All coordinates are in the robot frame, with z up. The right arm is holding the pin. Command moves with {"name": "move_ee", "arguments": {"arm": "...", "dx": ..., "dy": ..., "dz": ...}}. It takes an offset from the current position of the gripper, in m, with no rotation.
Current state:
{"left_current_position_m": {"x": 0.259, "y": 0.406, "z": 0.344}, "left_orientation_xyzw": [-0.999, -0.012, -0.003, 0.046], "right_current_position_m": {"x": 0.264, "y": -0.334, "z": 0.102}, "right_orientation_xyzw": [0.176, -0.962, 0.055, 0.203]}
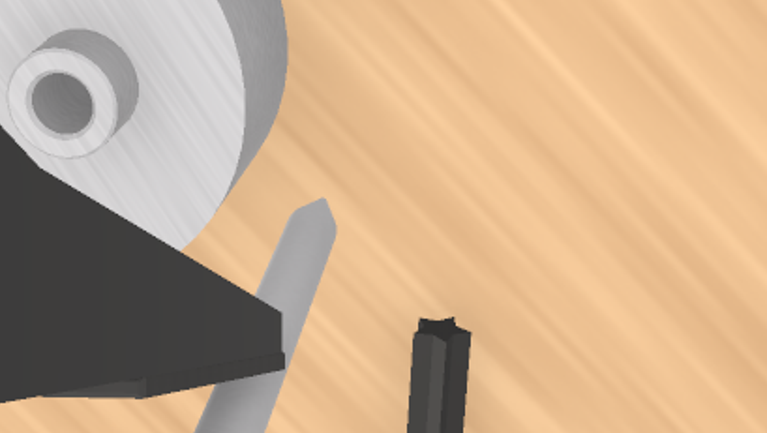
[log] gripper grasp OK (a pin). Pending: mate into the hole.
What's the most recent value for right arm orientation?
[0.176, -0.962, 0.055, 0.203]
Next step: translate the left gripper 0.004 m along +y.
{"name": "move_ee", "arguments": {"arm": "left", "dx": 0.000, "dy": 0.004, "dz": 0.000}}
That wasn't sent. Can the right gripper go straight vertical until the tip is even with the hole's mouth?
{"name": "move_ee", "arguments": {"arm": "right", "dx": 0.000, "dy": 0.000, "dz": -0.027}}
